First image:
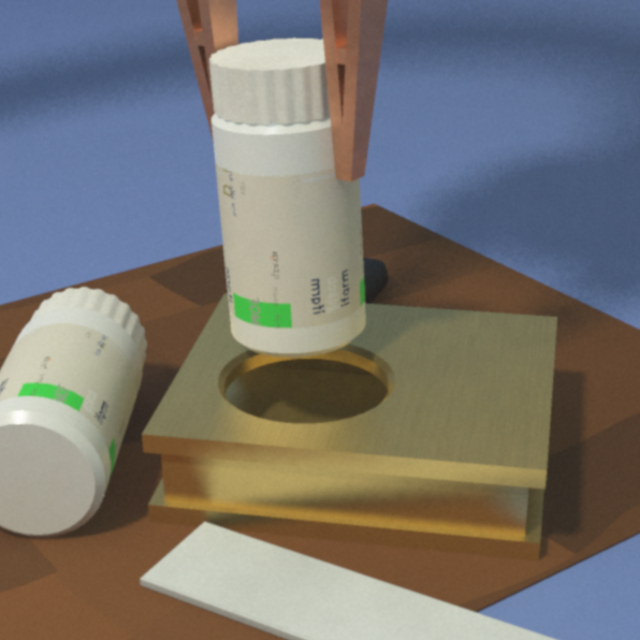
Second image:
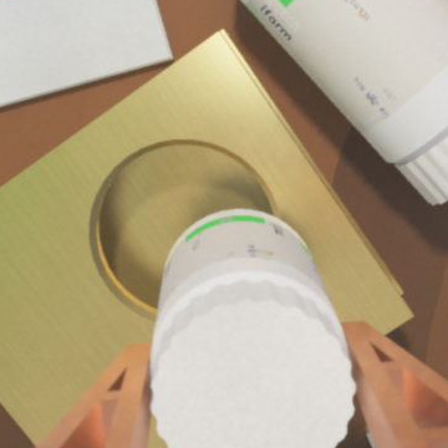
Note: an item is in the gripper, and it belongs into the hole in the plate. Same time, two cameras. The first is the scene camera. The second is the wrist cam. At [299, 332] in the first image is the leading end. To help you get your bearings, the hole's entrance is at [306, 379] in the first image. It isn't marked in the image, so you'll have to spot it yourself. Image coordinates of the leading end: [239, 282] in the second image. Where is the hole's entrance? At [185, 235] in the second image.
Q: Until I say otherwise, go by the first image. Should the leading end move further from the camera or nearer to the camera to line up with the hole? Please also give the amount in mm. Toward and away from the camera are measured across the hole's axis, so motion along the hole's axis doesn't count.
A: 15.4 mm nearer

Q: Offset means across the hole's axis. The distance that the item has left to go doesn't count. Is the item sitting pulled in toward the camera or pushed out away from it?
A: Pushed out away from the camera, 15.4 mm.

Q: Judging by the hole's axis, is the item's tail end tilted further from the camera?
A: yes

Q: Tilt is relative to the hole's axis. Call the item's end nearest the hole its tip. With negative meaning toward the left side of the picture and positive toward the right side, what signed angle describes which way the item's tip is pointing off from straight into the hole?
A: +3°

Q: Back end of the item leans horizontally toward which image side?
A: Left

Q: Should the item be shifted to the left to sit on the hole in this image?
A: No

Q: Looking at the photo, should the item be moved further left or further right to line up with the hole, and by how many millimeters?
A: Further right, 1.6 mm
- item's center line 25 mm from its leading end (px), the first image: [292, 238]
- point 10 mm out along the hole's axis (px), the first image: [305, 342]
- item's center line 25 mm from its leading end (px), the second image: [243, 314]
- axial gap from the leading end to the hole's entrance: 5.2 mm
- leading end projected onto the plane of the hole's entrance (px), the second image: [240, 276]
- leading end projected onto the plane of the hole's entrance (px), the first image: [299, 350]

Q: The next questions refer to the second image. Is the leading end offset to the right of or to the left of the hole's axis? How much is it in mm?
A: 12.2 mm right

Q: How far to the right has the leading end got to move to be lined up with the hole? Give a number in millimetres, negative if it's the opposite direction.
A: -12.2
